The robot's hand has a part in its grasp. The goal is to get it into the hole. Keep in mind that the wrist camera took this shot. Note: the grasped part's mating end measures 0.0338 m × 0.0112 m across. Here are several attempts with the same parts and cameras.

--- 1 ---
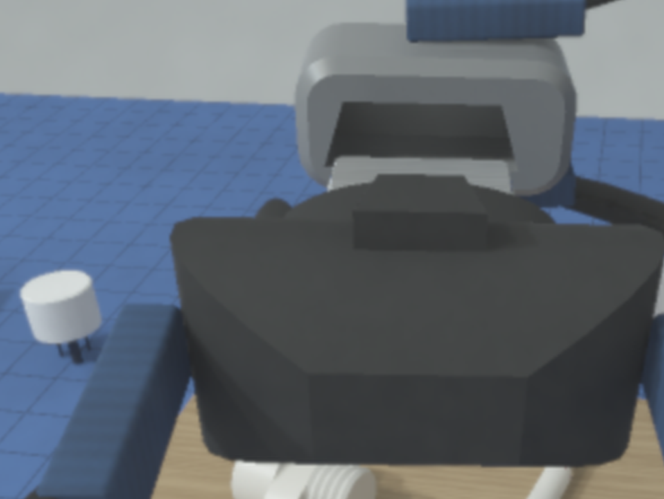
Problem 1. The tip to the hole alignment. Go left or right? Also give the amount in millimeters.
0.0 mm
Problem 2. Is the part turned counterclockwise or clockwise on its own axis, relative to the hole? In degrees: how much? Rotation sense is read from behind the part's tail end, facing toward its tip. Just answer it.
0°
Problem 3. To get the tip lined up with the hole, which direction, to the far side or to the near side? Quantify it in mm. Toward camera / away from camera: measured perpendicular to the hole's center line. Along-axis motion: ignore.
0.0 mm
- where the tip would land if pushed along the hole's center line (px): [421, 136]

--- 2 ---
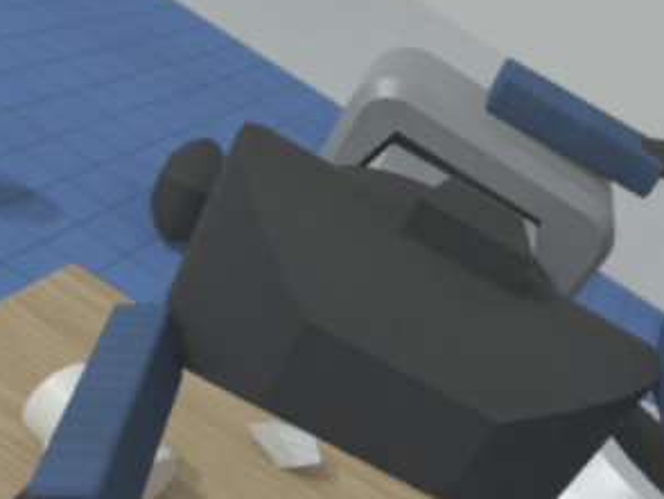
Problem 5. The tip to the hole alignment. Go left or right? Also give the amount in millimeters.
left, 0.2 mm
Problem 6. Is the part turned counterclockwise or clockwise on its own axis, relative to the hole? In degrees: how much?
counterclockwise, 3°
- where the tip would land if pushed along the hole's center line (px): [451, 206]

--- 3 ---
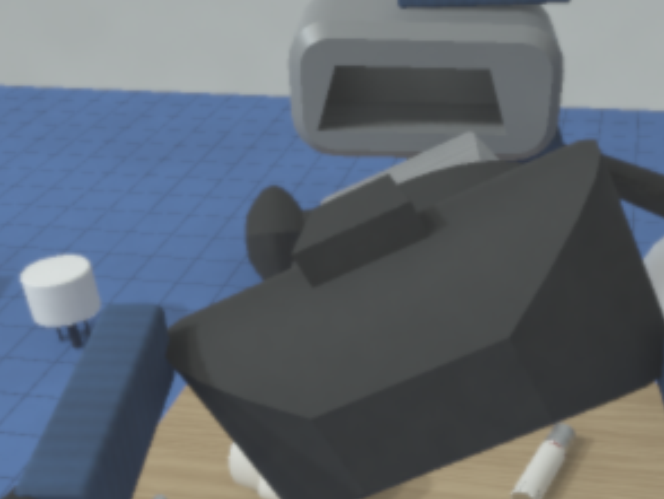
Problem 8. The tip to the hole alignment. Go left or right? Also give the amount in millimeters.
left, 0.3 mm
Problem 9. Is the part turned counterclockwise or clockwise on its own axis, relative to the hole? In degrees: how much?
counterclockwise, 26°
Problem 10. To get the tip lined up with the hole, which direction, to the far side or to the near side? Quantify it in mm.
near side, 4.2 mm
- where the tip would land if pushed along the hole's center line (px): [413, 122]

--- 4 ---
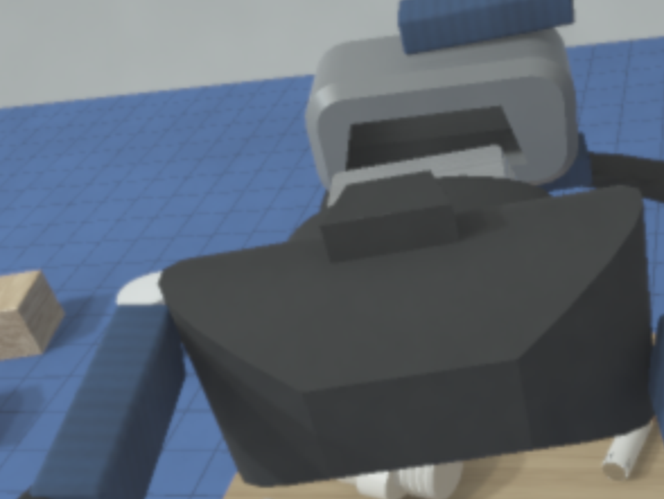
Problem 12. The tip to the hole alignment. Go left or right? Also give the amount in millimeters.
right, 1.0 mm
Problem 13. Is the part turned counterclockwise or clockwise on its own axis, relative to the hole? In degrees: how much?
counterclockwise, 3°
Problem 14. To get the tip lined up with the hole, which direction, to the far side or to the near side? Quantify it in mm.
far side, 5.9 mm
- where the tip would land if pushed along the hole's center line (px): [425, 116]

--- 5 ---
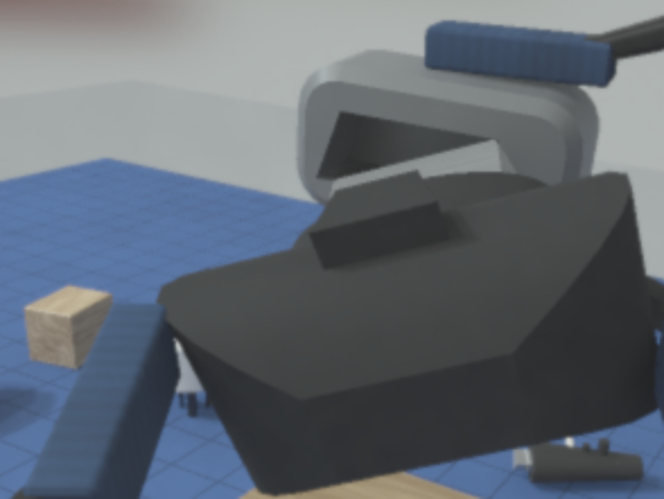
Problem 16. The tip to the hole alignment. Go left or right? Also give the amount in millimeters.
left, 4.1 mm
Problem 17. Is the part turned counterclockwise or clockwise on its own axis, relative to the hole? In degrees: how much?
counterclockwise, 20°
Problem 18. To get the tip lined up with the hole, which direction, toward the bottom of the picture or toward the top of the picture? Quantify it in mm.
up, 2.3 mm
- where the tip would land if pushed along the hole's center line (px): [437, 176]

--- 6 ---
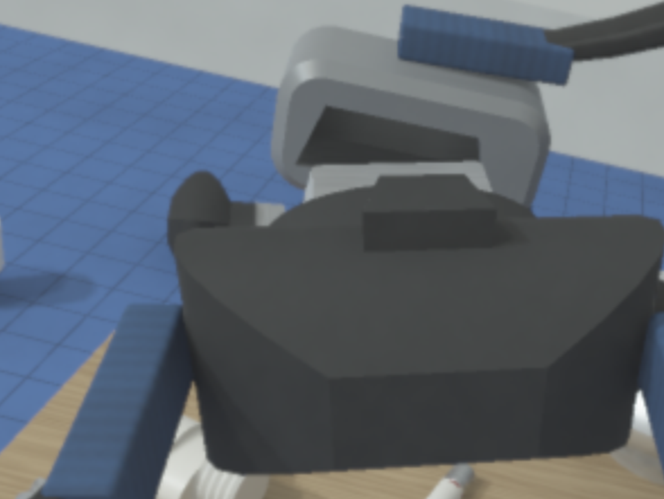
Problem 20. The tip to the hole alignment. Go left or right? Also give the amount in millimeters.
left, 0.6 mm
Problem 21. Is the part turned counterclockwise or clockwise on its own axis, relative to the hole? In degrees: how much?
counterclockwise, 11°
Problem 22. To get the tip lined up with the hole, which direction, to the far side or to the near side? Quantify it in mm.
far side, 2.8 mm
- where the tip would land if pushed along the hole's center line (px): [400, 139]

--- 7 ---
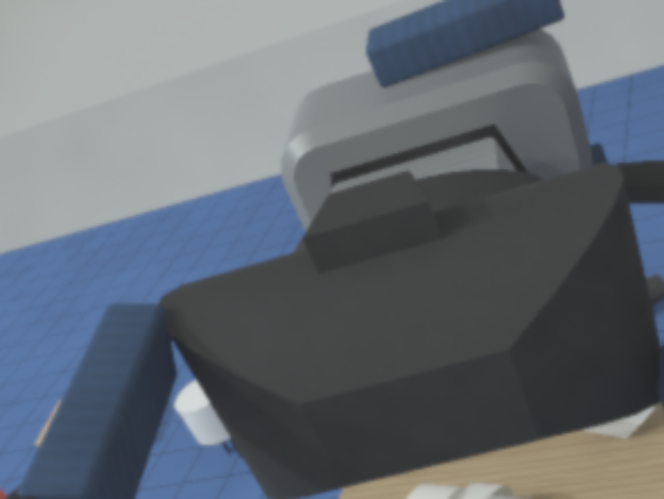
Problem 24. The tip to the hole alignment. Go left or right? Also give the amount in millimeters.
0.0 mm
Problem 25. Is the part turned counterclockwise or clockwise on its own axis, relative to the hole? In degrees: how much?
0°
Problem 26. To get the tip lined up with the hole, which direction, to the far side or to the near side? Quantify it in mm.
far side, 0.1 mm
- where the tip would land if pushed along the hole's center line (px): [423, 182]

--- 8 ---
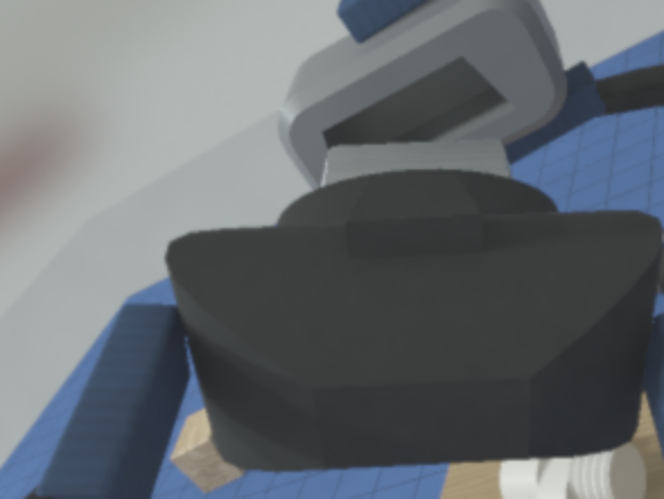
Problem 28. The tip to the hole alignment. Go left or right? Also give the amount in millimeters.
left, 2.1 mm
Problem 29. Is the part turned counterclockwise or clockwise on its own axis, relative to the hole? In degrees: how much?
clockwise, 27°
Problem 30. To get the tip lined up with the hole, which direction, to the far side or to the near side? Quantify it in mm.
near side, 0.5 mm
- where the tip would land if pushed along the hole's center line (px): [420, 129]
